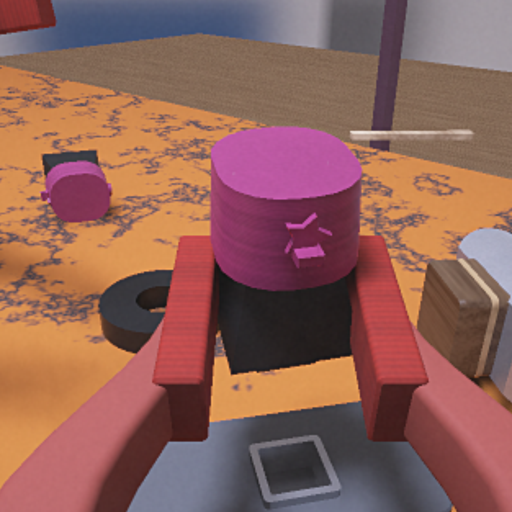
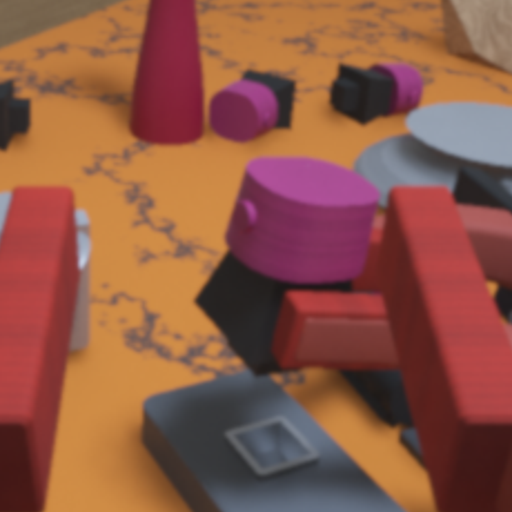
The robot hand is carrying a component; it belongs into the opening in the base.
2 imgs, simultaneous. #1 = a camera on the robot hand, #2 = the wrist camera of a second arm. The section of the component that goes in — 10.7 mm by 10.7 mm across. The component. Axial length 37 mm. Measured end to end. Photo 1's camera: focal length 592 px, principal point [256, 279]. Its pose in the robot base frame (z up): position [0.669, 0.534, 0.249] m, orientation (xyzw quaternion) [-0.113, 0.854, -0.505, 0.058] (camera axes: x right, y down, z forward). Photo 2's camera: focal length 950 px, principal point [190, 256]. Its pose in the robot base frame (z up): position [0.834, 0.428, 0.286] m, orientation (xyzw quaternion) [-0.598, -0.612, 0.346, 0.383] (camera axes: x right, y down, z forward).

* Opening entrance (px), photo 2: [271, 444]
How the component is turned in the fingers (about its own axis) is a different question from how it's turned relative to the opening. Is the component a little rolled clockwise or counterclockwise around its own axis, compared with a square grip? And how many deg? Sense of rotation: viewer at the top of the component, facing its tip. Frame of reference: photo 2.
12 degrees counterclockwise
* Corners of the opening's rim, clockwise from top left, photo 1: [257, 449], [313, 440], [332, 484], [271, 495]
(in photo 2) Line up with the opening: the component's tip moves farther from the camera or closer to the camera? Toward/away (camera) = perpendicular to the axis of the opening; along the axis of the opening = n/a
Farther
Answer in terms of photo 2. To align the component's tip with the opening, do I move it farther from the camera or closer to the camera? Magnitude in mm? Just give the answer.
5.1 mm farther
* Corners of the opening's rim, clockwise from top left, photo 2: [233, 434], [280, 420], [311, 453], [262, 469]
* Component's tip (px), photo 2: [264, 358]
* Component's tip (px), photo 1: [278, 348]
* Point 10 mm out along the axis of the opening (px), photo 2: [276, 404]
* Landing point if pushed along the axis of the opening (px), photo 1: [274, 446]
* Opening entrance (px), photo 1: [293, 466]
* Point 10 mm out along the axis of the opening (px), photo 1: [295, 426]
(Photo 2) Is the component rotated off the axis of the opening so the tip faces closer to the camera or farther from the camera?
Closer
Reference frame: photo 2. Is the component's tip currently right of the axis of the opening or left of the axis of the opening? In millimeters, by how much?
3.3 mm left
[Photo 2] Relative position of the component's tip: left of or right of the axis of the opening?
Left
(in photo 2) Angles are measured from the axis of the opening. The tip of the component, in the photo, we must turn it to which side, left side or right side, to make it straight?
right
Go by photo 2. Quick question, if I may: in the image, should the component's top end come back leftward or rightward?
It should come back 8° leftward.
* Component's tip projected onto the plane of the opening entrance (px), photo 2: [253, 458]
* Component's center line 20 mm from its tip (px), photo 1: [281, 256]
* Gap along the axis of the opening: 23.8 mm
